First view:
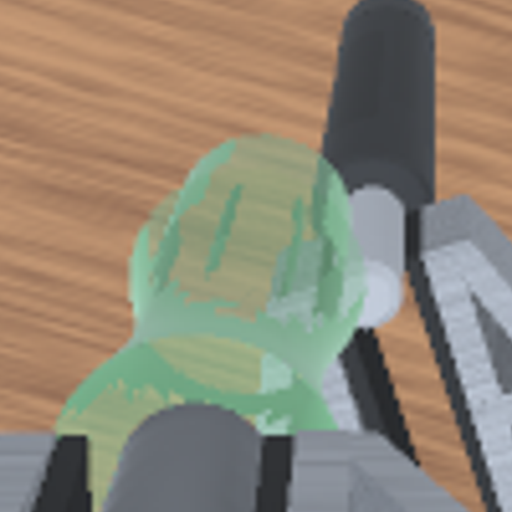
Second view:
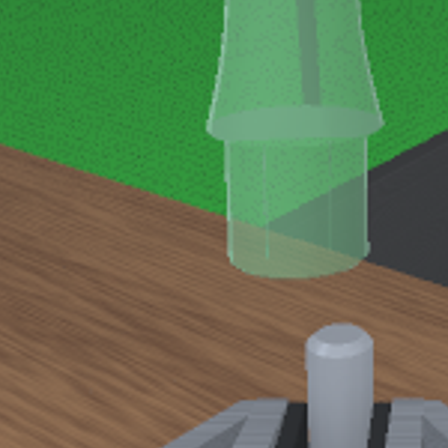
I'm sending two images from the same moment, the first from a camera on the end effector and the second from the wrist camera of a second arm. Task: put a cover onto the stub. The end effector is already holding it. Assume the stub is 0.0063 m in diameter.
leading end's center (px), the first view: (264, 216)
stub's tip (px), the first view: (365, 298)
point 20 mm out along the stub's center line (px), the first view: (356, 405)
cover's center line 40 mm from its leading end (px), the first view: (204, 449)
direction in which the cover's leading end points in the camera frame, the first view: [0.01, -0.15, 0.99]
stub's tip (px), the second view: (339, 333)
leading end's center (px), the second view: (299, 254)
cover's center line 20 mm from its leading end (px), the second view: (294, 66)
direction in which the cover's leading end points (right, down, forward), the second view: [0.00, 0.98, 0.18]
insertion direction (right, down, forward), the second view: [0.00, 0.98, 0.18]
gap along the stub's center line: 3.8 mm
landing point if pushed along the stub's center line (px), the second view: (300, 288)
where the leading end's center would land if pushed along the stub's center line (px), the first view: (268, 200)

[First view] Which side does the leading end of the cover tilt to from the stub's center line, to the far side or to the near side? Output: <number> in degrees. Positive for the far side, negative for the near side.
0.0

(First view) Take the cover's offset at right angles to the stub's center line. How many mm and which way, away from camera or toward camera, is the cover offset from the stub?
7.3 mm toward the camera.

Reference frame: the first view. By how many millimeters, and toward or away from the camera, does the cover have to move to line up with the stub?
7.3 mm away from the camera.

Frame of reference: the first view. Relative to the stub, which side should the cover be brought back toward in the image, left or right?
Right

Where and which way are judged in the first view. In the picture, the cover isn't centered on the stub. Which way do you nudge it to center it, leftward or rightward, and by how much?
Rightward, 9.6 mm

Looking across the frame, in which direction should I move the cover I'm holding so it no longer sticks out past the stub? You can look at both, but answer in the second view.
To the right.

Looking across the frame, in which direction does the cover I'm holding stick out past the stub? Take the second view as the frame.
To the left.
